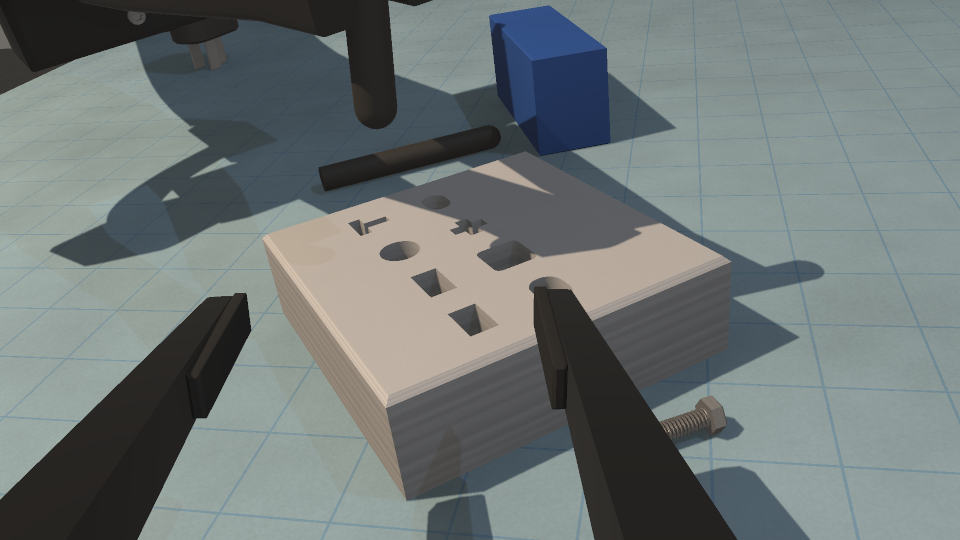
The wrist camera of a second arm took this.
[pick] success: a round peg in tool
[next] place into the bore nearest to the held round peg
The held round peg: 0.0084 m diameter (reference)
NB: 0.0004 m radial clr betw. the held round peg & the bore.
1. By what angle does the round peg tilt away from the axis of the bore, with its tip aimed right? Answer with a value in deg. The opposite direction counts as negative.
-5
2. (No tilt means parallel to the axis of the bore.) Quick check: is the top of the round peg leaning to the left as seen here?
No.
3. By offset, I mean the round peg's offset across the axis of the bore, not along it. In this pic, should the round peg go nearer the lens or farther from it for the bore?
Farther
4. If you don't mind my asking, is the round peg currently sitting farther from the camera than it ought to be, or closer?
closer
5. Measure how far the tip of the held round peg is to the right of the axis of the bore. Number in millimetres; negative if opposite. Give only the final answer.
0.2
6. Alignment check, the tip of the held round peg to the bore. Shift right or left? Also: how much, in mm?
Left, 0.2 mm
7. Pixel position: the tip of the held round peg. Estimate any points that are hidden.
[377, 128]
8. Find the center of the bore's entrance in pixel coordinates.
[399, 250]
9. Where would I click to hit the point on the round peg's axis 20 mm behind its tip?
[367, 23]
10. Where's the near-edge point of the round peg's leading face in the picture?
[378, 130]
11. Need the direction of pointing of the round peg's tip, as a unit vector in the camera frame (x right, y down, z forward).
[0.04, 0.90, 0.44]
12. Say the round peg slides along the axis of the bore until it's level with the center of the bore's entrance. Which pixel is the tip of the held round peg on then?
[403, 263]
